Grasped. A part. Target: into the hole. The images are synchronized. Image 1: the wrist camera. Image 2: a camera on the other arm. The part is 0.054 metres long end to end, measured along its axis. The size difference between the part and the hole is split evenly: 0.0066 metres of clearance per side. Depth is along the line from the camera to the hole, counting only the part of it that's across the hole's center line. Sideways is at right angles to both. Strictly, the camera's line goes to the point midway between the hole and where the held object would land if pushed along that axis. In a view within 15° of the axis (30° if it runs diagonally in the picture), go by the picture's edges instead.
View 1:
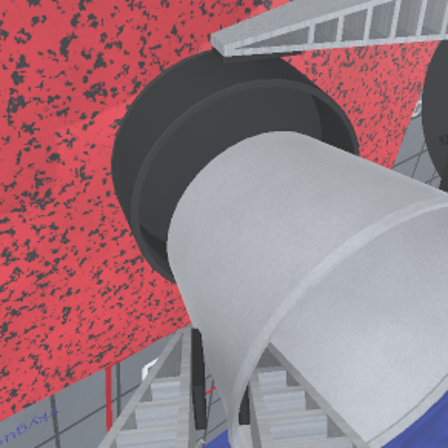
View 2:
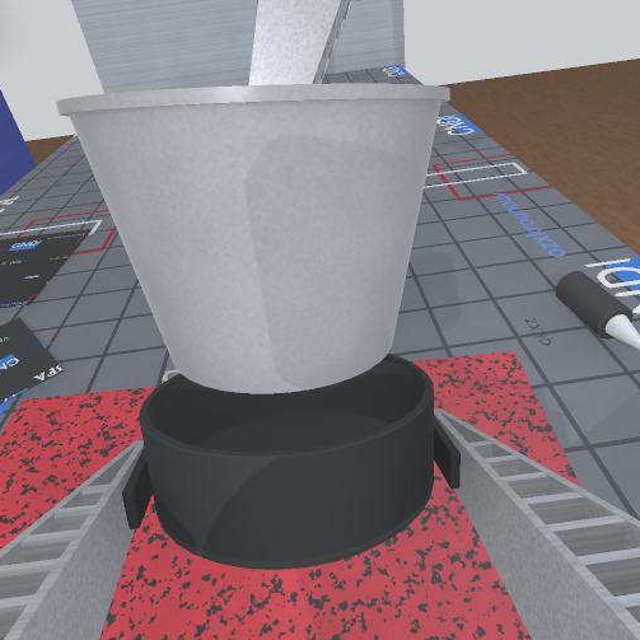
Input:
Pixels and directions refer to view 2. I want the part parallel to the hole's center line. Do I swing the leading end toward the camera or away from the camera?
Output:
Toward
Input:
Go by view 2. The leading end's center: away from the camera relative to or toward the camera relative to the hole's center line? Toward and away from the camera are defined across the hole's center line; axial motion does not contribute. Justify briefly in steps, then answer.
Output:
View 2: leading end at (284, 340), hole at (289, 386)
View 1: leading end at (258, 222), hole at (253, 197)
Let g be the gap along the axis, d the offset away from view 2's camera, and s the offset to the right in view 2
s ≈ -0.3 mm
In view 2 it looks 11.3 mm out along the axis: 0.94 g + 0.35 d = 11.3
In view 1 it looks -2.9 mm across the axis (right is positive): -0.85 d + 0.53 s = -2.9
Solving: g = 10.8 mm, d = 3.2 mm
Final answer: Away
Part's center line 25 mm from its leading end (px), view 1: (310, 275)
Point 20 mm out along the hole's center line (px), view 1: (283, 237)
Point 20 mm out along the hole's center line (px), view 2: (282, 306)
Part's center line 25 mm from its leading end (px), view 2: (275, 239)
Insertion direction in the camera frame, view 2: [0.05, 0.96, 0.28]
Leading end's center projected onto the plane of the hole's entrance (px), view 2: (288, 381)
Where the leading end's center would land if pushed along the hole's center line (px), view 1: (243, 200)
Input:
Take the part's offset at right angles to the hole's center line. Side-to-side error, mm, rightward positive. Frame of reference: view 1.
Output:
-2.9 mm
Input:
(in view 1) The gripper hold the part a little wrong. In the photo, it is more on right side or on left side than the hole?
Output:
Left side
